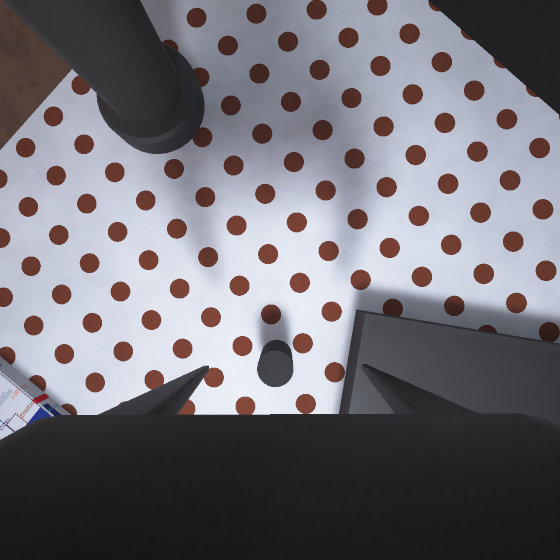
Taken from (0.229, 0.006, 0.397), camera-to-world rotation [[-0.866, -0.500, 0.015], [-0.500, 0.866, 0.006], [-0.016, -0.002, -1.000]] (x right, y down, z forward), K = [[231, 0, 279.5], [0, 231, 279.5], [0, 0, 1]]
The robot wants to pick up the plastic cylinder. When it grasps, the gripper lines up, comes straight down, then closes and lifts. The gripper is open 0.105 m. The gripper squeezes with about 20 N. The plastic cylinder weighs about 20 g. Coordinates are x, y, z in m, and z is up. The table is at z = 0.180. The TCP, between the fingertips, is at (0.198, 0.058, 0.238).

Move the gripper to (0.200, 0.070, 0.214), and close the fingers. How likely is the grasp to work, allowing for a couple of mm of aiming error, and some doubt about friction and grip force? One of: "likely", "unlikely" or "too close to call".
too close to call
